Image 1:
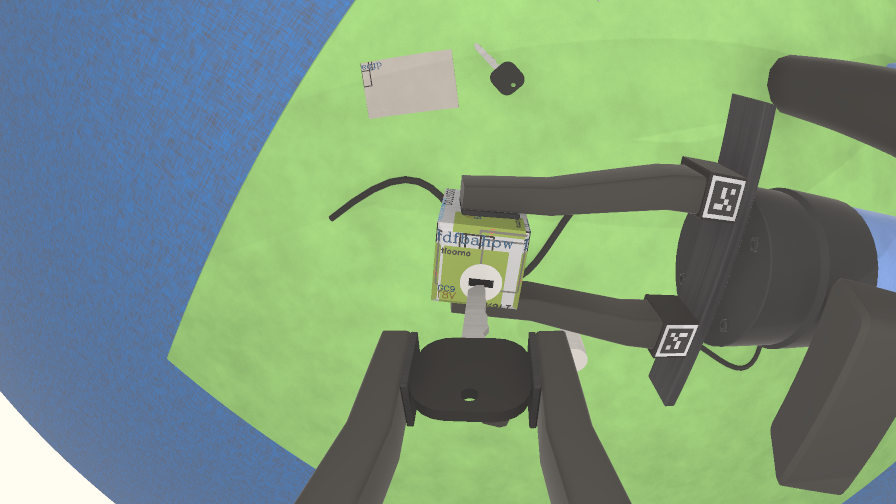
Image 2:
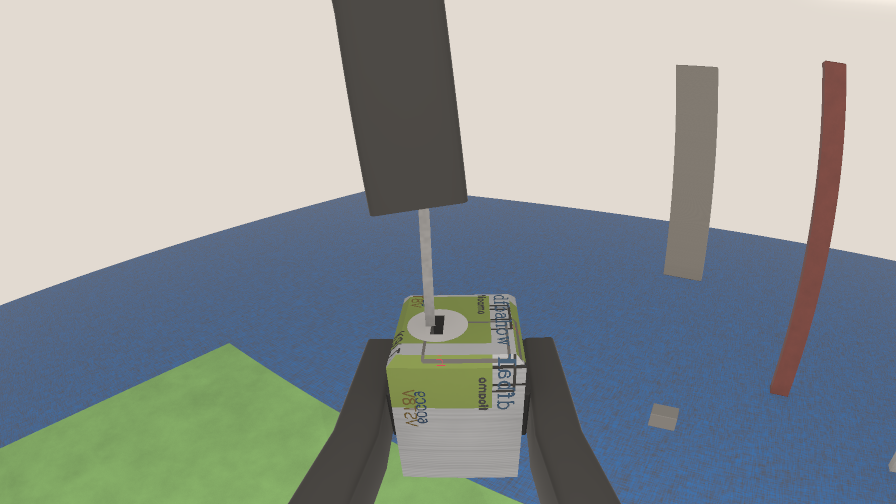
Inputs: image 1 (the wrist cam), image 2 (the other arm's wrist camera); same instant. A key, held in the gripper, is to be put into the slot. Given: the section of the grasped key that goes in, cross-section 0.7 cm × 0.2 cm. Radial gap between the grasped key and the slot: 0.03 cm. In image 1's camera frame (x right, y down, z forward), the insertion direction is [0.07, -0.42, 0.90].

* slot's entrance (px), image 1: (481, 283)
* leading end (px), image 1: (480, 287)
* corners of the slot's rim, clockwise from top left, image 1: (469, 277), (494, 280), (492, 288), (468, 285)
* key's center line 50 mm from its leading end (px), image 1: (469, 400)
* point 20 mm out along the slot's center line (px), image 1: (480, 319)
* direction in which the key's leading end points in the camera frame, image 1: [0.11, -0.41, 0.90]
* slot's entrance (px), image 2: (437, 324)
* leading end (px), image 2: (430, 323)
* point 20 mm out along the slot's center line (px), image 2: (432, 237)
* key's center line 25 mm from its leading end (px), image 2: (423, 210)
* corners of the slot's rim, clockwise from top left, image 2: (432, 315), (444, 315), (442, 334), (429, 334)
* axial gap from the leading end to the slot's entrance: 0.2 mm
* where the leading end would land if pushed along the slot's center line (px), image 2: (430, 324)
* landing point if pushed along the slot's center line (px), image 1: (480, 287)
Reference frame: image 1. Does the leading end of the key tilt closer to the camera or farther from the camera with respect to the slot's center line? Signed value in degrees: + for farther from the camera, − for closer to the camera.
0
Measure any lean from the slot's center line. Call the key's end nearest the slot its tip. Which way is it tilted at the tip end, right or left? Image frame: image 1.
right
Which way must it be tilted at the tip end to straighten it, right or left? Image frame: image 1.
left
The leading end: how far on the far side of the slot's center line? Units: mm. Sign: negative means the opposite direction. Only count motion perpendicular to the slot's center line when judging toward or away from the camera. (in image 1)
1.5
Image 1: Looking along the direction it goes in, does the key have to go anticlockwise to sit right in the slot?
No
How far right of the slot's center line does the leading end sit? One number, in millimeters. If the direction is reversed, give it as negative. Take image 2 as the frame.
-1.5
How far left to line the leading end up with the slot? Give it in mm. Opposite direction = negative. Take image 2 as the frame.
-1.5
